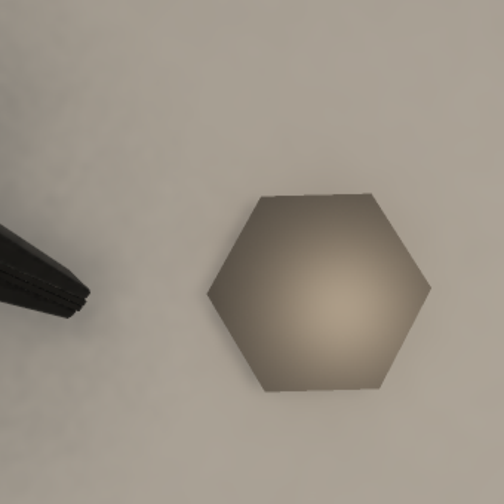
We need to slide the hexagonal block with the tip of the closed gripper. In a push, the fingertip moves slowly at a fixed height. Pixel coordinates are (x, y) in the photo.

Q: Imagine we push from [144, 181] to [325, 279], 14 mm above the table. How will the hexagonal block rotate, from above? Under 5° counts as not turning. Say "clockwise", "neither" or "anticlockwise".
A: clockwise
